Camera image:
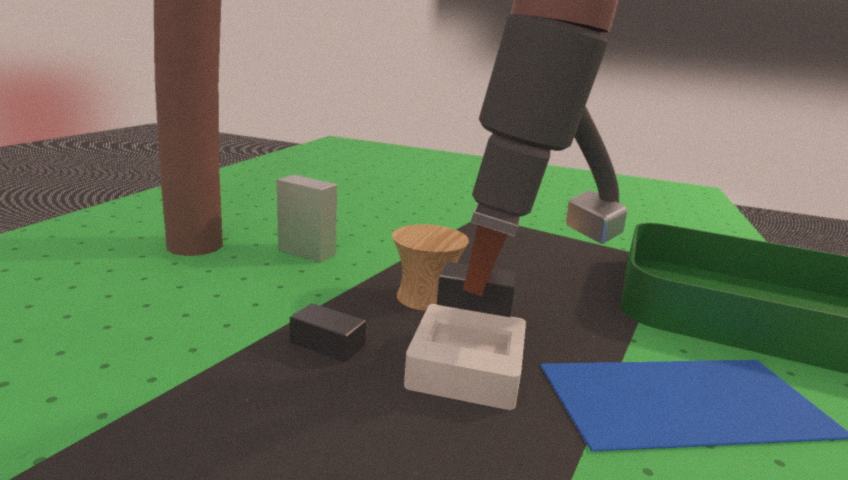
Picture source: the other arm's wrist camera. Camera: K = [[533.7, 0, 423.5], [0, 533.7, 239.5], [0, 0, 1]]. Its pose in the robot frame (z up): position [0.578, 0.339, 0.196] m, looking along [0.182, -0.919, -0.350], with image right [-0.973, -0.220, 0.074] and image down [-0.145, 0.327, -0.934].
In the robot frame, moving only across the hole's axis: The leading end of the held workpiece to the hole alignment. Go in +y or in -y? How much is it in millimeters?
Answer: -y, 1 mm

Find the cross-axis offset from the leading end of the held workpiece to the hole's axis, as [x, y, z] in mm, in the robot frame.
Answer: [0.6, -1.0, 0.0]

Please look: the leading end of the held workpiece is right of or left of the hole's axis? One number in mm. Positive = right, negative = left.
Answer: 1

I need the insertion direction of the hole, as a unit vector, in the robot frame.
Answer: [0.00, 0.00, -1.00]

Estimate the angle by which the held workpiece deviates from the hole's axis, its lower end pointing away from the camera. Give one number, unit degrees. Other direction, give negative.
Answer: 0.0

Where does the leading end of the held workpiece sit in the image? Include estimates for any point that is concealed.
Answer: (475, 303)

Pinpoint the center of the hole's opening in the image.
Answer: (470, 335)

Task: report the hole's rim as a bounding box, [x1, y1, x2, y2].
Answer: [429, 320, 509, 353]

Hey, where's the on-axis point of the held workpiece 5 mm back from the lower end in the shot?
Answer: (476, 295)

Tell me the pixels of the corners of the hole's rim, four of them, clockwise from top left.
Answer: (438, 320), (509, 332), (505, 353), (429, 339)

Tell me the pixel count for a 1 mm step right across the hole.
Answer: 1.6

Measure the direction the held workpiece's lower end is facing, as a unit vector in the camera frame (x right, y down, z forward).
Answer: [-0.07, 0.93, 0.35]

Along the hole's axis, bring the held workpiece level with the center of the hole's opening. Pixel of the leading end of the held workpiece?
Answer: (471, 336)
